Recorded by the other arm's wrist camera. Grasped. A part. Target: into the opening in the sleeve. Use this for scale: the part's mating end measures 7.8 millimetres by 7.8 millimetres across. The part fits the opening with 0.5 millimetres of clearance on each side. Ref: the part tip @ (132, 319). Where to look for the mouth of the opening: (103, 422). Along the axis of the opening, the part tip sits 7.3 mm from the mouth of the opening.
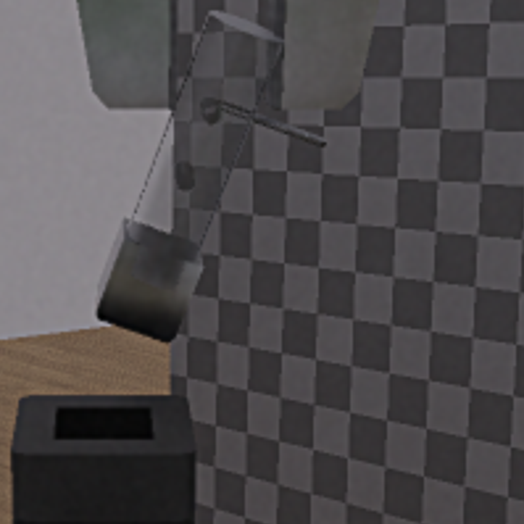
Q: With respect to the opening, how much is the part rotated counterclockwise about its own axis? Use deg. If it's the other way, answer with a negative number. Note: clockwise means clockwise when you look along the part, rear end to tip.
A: 0

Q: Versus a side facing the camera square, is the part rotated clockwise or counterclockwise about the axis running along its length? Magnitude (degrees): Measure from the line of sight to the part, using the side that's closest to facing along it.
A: 7° counterclockwise

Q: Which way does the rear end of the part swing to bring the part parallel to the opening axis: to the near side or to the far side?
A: far side

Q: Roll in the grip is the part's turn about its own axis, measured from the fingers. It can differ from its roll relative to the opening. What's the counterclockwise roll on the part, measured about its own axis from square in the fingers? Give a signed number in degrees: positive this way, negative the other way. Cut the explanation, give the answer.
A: -1

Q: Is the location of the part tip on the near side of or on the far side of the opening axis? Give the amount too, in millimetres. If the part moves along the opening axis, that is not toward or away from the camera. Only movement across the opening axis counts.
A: 9.2 mm to the far side

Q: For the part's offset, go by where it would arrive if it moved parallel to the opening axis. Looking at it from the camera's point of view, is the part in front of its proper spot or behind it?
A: behind

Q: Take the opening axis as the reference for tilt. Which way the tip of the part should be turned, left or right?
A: It should be turned to the right.

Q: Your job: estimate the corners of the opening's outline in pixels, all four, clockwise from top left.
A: (56, 407), (151, 407), (154, 439), (53, 439)

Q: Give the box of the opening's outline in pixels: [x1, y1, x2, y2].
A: [53, 407, 154, 439]

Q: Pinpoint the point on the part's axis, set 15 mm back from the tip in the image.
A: (188, 175)

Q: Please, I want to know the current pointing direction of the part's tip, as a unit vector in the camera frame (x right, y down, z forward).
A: [-0.34, 0.88, 0.34]

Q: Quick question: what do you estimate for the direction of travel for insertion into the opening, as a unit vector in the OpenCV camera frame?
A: [0.00, 0.96, 0.29]

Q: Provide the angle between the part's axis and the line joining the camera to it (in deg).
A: 72

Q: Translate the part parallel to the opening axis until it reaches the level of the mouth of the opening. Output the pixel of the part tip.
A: (131, 392)
